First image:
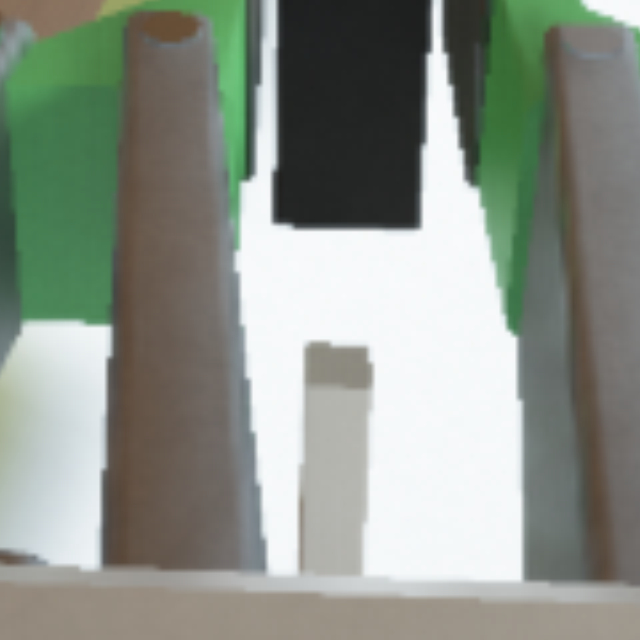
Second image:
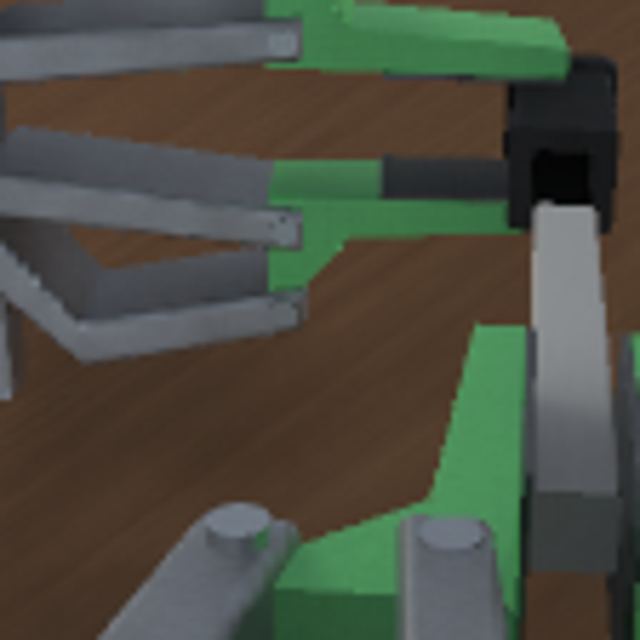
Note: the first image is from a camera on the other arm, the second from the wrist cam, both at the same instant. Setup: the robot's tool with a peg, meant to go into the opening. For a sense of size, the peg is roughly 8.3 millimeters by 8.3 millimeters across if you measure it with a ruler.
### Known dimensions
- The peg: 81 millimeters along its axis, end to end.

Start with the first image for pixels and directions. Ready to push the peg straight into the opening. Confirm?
Yes. It's lined up and straight, so push it straight in.
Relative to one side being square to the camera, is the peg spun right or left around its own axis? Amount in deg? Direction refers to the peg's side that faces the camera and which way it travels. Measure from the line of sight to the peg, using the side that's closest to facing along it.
Can't tell exactly from this view: probably between 12.0° left and 21.0° right. A closer look or another angle would help.
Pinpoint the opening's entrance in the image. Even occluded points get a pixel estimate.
(344, 189)
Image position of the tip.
(337, 364)
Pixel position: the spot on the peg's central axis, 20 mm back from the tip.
(332, 498)
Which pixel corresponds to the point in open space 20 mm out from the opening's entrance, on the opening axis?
(338, 335)
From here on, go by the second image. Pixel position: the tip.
(564, 233)
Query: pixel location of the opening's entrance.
(562, 181)
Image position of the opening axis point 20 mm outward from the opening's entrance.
(563, 223)
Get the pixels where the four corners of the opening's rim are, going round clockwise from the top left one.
(533, 149), (595, 153), (590, 212), (529, 208)
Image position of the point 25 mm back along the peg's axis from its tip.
(566, 300)
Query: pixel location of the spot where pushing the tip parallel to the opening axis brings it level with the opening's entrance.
(562, 181)
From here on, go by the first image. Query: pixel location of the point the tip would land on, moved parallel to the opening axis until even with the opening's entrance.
(344, 189)
